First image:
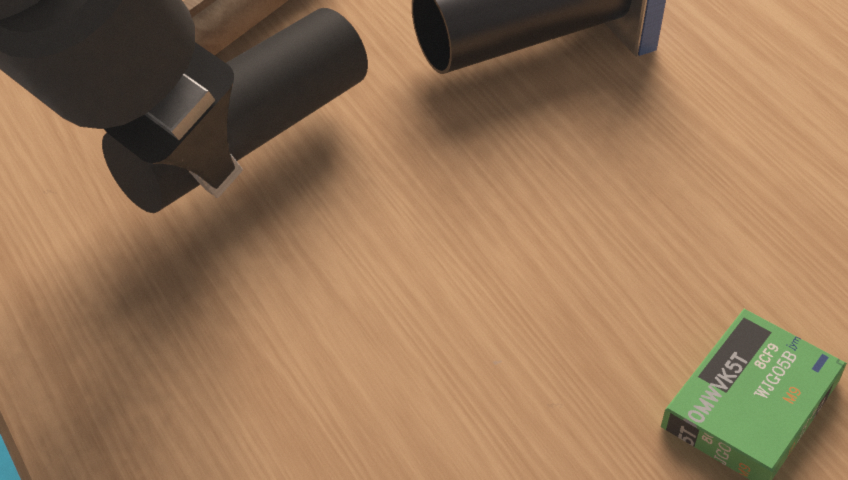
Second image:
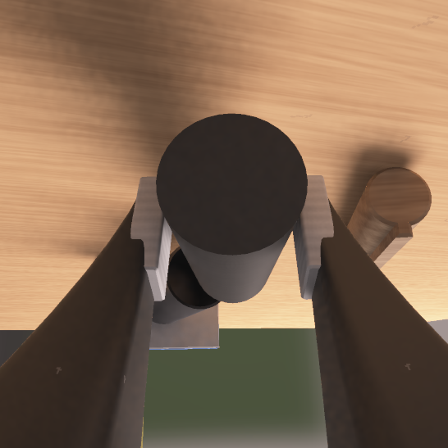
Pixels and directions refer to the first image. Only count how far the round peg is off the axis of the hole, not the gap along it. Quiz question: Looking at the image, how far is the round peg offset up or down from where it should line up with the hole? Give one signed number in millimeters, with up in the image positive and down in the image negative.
+4.5 mm
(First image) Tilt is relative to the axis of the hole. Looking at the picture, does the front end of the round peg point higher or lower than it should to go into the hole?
higher
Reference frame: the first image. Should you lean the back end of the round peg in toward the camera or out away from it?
away
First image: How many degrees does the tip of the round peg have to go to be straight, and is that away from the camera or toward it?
17°, toward the camera
